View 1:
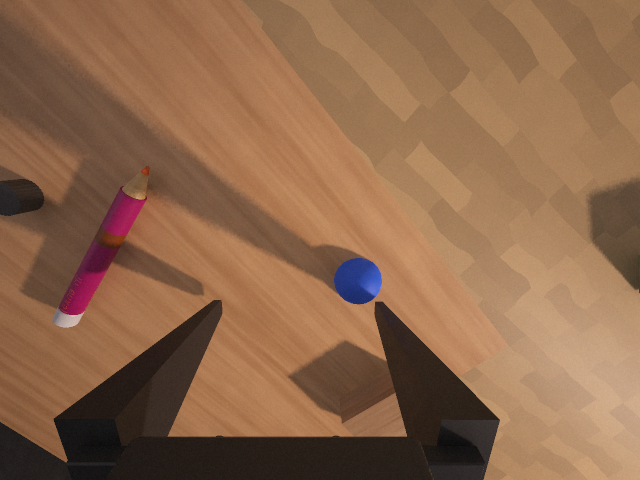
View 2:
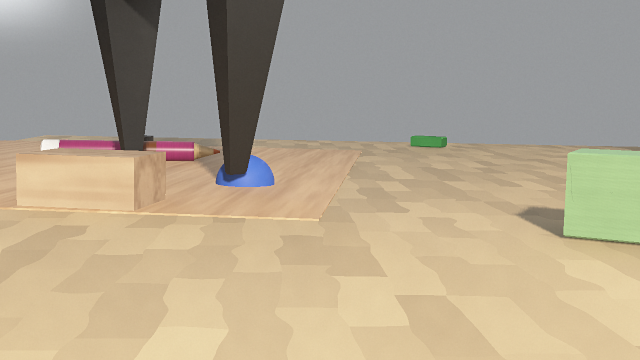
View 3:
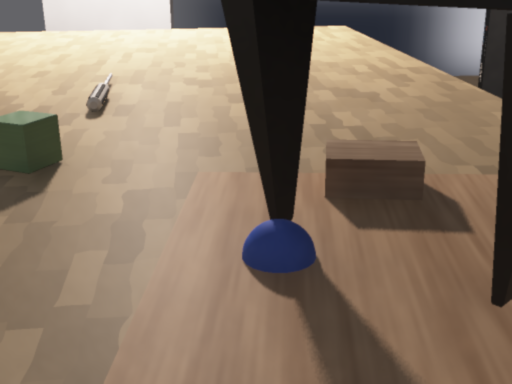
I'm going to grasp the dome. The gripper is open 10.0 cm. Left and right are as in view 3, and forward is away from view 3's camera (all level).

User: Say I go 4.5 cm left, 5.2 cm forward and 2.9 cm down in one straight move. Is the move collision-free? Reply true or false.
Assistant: false
